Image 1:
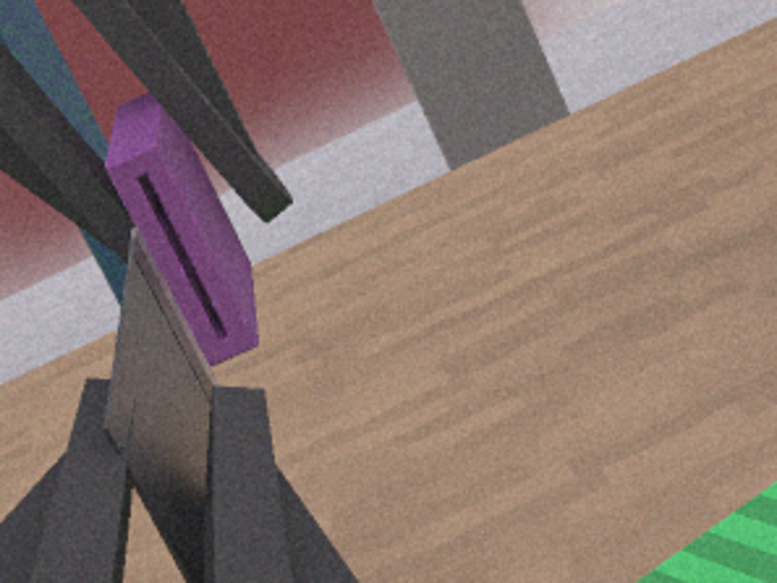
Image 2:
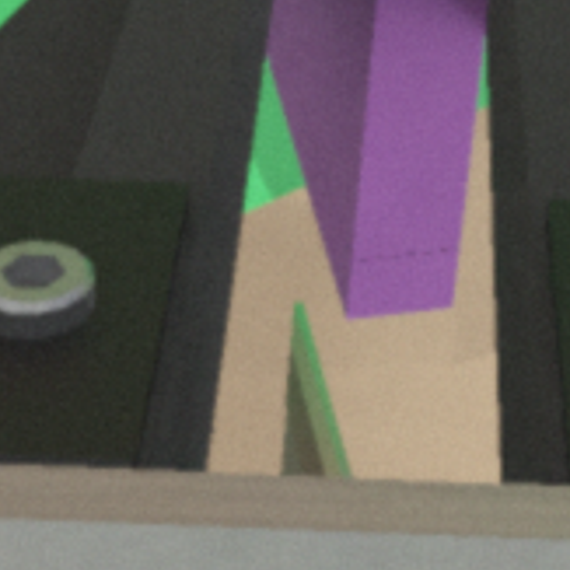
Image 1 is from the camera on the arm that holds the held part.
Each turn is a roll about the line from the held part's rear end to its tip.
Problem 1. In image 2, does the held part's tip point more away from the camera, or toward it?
Toward
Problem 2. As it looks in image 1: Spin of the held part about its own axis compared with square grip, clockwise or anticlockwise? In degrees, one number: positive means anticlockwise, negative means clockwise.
29
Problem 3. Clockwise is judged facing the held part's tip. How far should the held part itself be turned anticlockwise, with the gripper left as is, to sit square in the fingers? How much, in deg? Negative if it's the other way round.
29
